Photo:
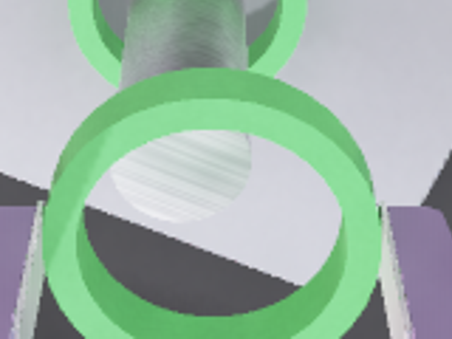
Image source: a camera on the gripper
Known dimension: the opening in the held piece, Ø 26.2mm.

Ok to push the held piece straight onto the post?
Yes. It's lined up and straight, so push it straight on.
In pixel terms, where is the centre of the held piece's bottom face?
(212, 209)
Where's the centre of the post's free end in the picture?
(180, 161)
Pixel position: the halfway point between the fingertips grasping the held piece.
(211, 230)
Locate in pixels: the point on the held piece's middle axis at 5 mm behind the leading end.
(211, 245)
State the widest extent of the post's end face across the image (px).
142 px
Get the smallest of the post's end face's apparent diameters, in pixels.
122 px
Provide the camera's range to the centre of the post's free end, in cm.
14.0 cm
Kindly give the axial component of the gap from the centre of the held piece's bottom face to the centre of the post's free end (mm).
11.1 mm
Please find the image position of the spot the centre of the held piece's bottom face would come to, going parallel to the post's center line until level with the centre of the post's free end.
(212, 137)
